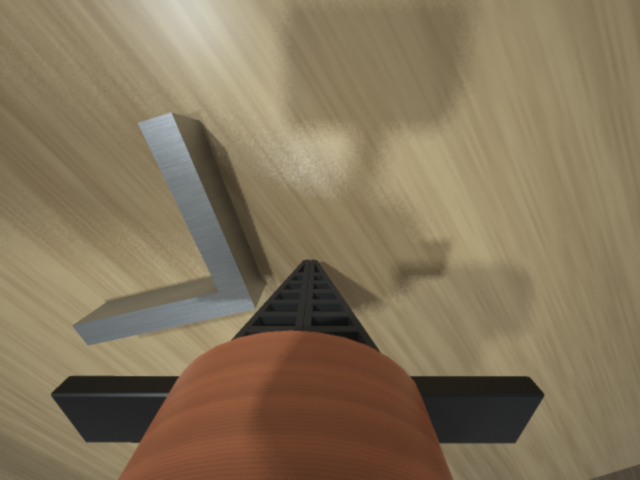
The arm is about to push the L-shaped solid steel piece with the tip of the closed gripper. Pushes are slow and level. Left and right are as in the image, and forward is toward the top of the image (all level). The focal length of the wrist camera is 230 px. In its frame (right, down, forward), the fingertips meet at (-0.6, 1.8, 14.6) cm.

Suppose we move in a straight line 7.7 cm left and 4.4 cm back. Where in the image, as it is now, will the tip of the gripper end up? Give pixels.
(202, 323)

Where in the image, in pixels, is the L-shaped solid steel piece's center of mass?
(188, 266)

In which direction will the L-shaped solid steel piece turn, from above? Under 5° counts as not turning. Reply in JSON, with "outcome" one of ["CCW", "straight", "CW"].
{"outcome": "CW"}

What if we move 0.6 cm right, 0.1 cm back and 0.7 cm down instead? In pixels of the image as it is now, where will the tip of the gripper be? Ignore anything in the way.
(320, 264)

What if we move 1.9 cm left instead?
(280, 268)

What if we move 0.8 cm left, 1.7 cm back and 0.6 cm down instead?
(299, 285)

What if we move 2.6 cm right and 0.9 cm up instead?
(352, 275)

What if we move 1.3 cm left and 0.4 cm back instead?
(290, 273)
